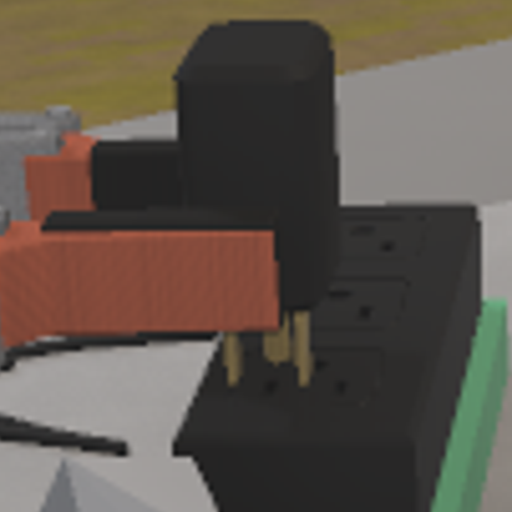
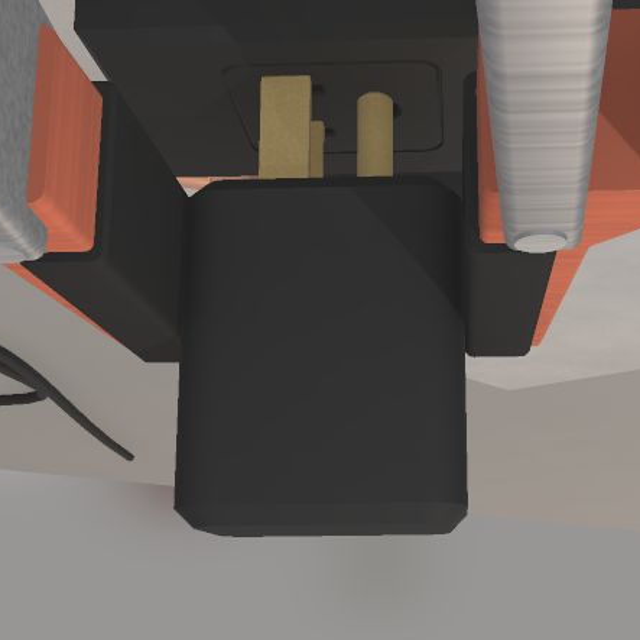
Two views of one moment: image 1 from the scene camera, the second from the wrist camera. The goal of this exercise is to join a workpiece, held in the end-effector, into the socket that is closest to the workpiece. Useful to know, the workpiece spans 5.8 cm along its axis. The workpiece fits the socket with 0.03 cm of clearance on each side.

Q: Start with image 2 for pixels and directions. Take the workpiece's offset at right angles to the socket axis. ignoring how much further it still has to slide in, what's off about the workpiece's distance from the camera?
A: it's too close

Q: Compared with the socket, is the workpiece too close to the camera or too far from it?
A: Too close

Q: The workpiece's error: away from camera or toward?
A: Toward the camera.

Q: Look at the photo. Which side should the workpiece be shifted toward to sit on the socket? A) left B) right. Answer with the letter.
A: B
